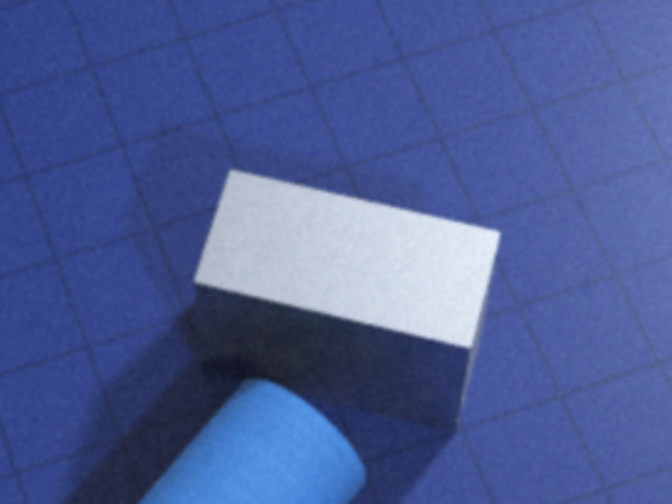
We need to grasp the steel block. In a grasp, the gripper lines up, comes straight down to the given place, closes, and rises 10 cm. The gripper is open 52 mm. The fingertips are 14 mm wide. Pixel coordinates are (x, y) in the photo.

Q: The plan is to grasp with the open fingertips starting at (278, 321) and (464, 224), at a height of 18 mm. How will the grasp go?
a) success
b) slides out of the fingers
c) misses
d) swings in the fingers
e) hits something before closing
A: e
